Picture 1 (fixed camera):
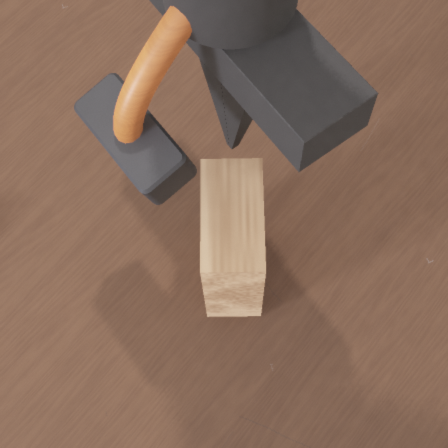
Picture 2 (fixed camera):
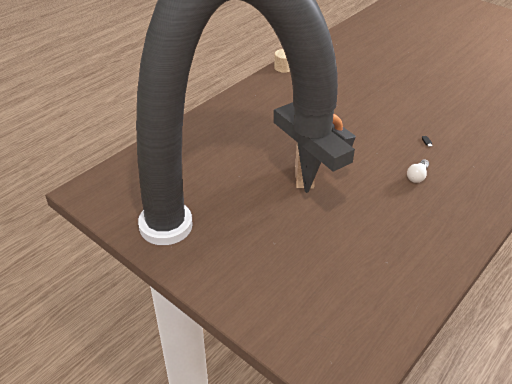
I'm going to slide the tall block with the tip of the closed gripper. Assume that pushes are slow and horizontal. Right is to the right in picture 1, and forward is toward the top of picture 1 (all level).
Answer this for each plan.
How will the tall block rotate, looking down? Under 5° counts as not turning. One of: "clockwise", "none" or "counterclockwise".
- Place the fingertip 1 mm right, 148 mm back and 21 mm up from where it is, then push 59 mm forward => none
